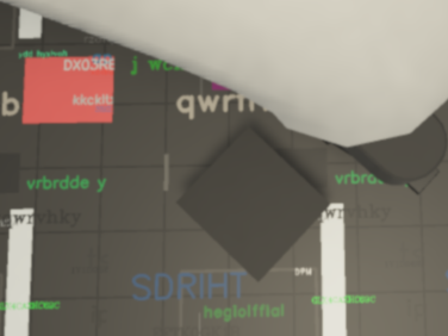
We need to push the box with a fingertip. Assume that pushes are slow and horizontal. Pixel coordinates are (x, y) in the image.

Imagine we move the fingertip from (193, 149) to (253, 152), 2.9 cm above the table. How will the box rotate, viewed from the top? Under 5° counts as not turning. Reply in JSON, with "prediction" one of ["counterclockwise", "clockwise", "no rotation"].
{"prediction": "clockwise"}
